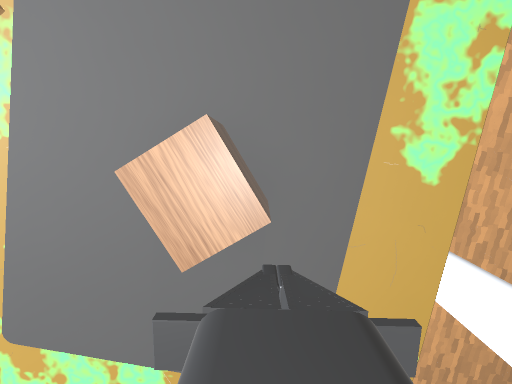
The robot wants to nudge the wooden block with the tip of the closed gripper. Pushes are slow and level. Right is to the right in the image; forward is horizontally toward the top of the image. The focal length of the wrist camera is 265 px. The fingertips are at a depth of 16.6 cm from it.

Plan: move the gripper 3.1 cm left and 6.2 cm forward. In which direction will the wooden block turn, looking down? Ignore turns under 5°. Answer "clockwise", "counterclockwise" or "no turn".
counterclockwise

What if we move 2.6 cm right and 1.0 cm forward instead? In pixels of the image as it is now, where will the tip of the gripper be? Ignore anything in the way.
[317, 262]

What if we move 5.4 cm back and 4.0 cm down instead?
[272, 316]

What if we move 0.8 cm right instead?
[289, 278]

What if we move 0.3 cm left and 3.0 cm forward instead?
[271, 231]
